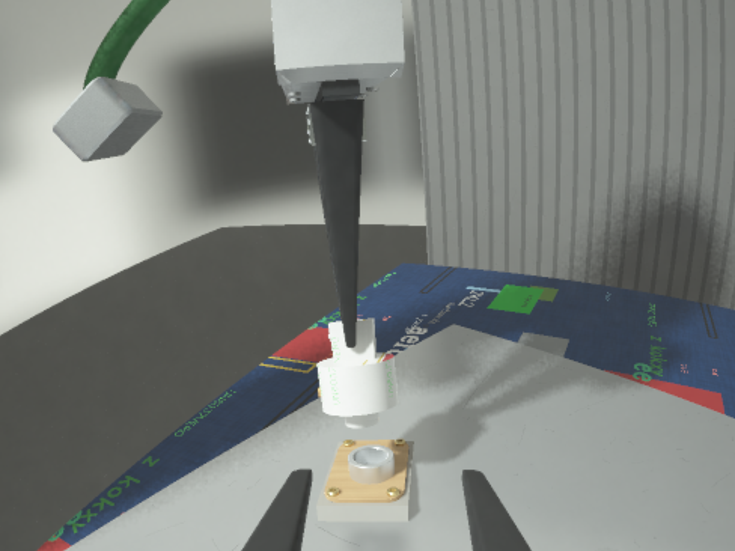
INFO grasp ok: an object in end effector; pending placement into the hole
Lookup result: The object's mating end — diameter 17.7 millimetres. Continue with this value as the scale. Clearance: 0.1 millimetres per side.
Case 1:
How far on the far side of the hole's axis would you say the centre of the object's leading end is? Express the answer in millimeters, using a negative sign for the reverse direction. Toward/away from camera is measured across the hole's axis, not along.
-6.5
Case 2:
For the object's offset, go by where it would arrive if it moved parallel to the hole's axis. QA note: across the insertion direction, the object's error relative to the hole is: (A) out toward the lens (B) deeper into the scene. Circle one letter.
A
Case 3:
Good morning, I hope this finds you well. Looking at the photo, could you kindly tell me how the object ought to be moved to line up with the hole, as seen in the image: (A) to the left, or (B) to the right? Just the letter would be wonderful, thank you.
B
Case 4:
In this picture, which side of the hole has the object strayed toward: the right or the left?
It has strayed toward the left.
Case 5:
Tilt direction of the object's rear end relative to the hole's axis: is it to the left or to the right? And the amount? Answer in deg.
1° left
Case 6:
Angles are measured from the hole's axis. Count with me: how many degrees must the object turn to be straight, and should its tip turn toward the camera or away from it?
10 degrees, away from the camera.
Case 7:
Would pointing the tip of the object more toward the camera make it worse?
Yes
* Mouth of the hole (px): (370, 455)
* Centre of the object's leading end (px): (362, 423)
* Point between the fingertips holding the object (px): (349, 341)
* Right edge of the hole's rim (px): (387, 454)
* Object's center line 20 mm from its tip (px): (358, 385)
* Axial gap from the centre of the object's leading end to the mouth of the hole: 23.2 mm
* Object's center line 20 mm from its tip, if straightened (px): (359, 387)
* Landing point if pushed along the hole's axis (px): (366, 462)
